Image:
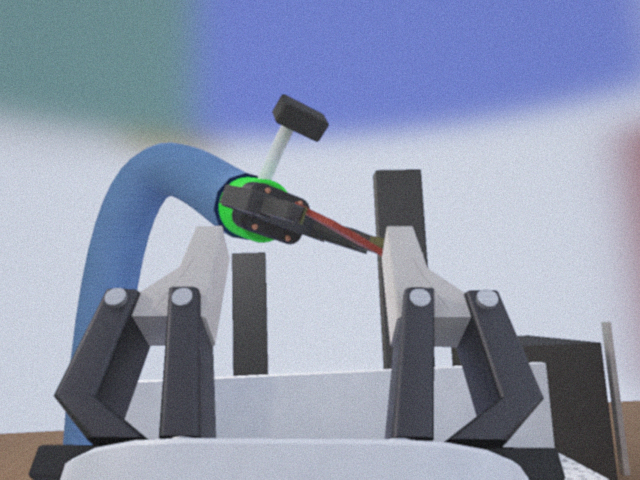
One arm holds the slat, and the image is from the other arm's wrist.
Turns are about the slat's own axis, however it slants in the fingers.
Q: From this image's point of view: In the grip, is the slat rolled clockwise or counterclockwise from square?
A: clockwise
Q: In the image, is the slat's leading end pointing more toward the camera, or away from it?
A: toward
